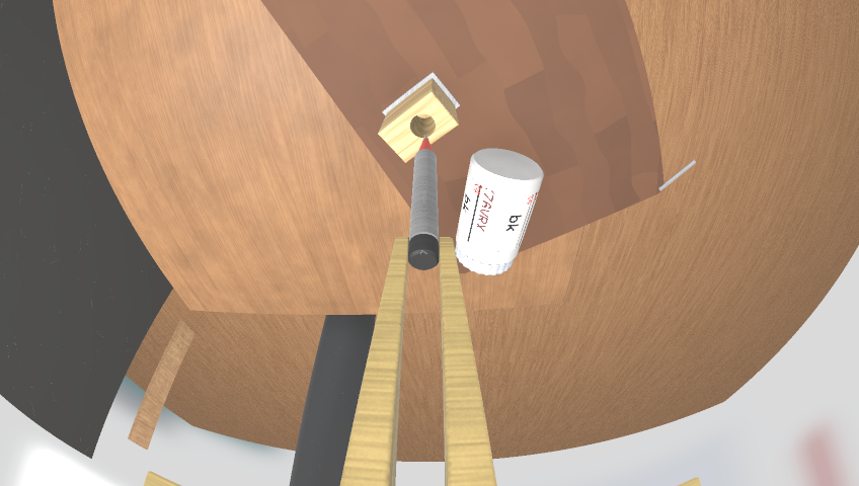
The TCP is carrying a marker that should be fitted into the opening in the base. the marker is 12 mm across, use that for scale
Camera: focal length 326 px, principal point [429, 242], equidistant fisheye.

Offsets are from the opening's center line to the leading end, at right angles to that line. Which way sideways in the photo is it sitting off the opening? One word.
right

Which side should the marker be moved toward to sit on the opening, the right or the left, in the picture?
left

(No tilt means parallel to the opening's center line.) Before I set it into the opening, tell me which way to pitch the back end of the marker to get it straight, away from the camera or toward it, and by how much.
Toward the camera by 6.4°

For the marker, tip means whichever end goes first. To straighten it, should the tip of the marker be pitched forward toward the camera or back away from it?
The tip should be pitched back away from the camera.

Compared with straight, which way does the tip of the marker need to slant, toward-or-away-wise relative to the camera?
Away from the camera

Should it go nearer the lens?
Yes
